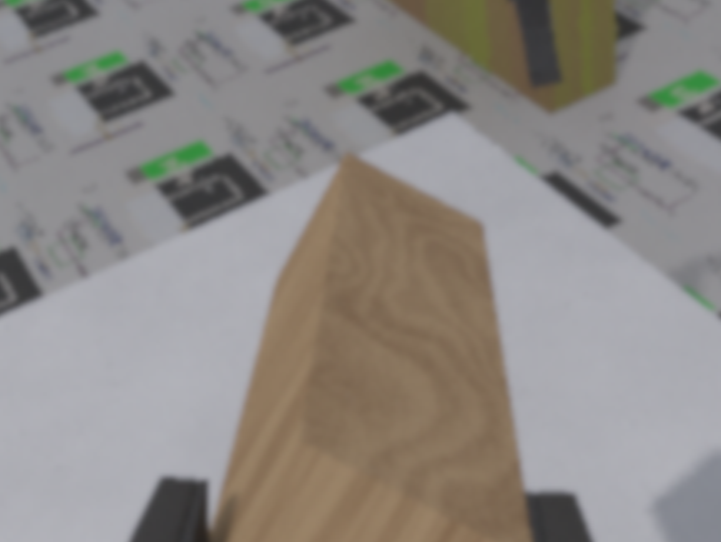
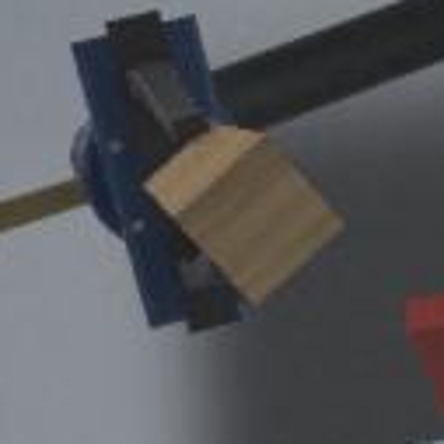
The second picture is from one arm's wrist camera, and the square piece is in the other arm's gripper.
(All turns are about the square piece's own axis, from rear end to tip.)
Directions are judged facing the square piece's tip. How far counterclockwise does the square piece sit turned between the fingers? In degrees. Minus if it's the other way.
+27

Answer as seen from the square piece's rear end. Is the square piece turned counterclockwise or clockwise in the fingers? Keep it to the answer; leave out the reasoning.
clockwise
